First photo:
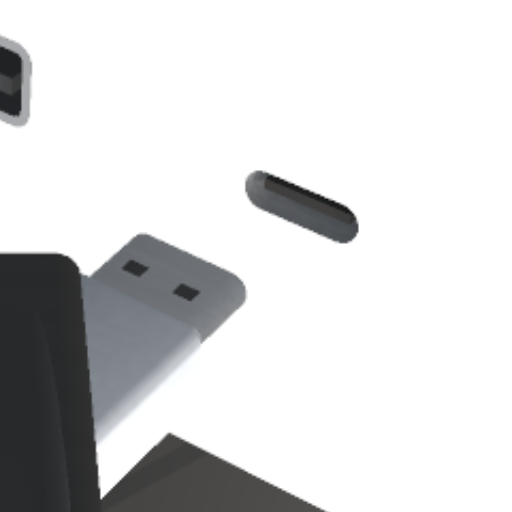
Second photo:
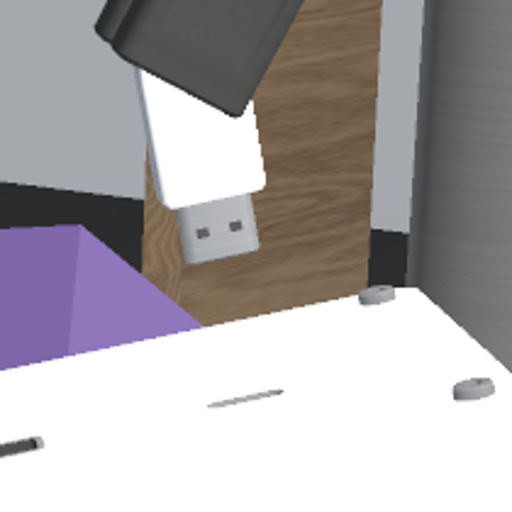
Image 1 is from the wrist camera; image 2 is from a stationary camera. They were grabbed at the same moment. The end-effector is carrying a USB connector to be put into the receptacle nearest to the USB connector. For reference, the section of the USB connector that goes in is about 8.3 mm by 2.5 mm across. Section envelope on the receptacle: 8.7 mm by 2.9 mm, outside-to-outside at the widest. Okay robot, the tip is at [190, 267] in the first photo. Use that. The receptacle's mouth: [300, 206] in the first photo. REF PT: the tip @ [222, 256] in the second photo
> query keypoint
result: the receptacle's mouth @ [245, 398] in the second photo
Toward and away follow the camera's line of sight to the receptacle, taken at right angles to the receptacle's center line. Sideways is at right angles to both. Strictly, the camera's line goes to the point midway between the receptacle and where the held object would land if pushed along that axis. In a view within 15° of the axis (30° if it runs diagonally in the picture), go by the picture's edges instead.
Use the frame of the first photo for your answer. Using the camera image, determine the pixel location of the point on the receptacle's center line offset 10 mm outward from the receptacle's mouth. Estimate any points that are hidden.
[218, 277]

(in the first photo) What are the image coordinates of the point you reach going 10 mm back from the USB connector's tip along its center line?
[93, 357]

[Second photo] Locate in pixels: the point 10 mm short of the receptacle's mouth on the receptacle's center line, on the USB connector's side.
[229, 310]

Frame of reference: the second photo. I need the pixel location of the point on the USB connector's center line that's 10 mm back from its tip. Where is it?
[206, 167]

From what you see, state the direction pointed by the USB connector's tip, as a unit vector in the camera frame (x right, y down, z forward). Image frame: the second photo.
[0.19, 0.91, 0.36]

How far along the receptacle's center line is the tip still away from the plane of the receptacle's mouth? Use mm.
15.1 mm

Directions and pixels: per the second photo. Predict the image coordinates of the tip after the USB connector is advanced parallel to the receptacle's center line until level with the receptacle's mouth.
[246, 389]

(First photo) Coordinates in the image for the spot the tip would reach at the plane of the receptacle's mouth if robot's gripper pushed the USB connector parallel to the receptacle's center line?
[320, 158]

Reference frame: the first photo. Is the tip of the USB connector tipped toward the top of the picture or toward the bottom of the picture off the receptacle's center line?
Up

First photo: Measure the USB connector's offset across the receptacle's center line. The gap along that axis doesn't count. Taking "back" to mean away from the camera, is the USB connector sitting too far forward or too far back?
too far forward

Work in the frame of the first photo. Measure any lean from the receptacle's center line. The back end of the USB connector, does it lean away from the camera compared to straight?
Yes

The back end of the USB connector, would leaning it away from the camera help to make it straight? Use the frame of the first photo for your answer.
No

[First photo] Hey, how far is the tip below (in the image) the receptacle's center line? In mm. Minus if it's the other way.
-1.6

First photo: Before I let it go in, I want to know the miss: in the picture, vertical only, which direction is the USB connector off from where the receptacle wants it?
Up
